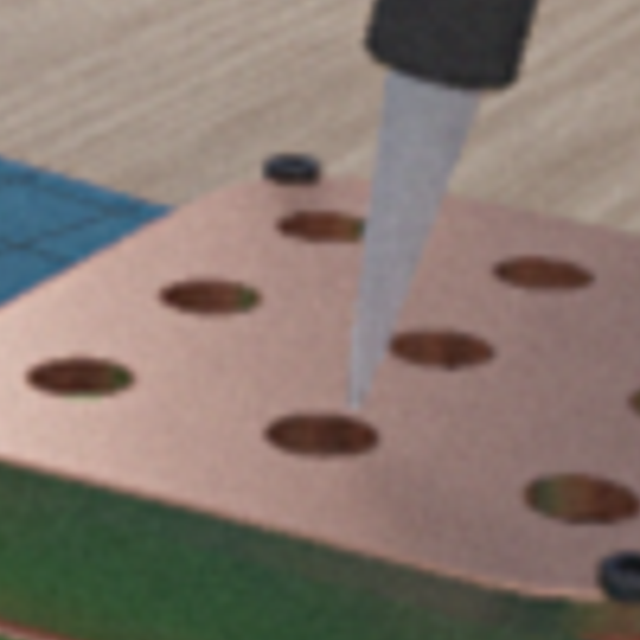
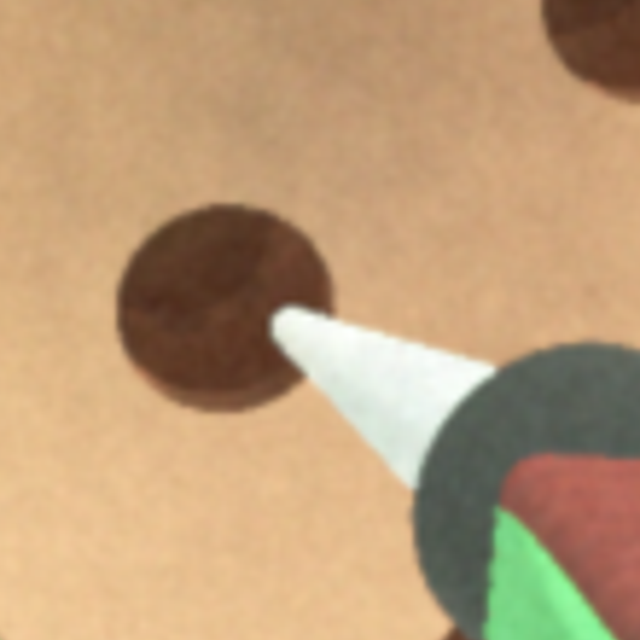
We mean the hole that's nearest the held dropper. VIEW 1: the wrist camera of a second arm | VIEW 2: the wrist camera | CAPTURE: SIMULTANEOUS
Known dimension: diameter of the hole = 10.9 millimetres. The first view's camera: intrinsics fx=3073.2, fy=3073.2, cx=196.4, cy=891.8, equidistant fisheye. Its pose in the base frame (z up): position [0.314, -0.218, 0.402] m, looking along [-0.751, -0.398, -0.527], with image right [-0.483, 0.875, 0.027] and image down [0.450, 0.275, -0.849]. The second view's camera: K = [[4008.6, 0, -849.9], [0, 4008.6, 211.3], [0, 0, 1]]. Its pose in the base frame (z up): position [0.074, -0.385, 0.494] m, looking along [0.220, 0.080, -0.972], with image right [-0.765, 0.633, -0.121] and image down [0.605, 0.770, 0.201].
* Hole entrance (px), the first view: (322, 435)
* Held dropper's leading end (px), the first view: (352, 406)
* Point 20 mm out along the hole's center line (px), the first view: (332, 229)
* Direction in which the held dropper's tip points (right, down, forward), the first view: [-0.22, 0.87, 0.45]
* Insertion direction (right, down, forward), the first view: [-0.03, 0.85, 0.53]
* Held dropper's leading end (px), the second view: (289, 327)
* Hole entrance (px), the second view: (225, 309)
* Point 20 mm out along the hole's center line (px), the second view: (286, 407)
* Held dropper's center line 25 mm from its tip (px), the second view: (496, 456)
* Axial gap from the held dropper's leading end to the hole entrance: 2.6 mm
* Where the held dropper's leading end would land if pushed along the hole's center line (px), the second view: (281, 315)
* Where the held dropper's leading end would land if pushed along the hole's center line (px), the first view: (351, 432)
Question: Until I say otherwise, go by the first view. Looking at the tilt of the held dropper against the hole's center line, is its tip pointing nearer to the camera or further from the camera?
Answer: Nearer
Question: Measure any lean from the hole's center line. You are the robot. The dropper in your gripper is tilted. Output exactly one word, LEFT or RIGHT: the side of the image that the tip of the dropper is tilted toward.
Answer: LEFT
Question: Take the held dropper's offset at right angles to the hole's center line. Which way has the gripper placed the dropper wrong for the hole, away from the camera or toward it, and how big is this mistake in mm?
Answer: Away from the camera, 1.0 mm.
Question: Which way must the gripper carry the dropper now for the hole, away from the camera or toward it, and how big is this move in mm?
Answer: Toward the camera, 1.0 mm.
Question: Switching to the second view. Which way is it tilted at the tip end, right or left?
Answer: left
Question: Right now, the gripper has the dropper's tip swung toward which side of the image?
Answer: Left
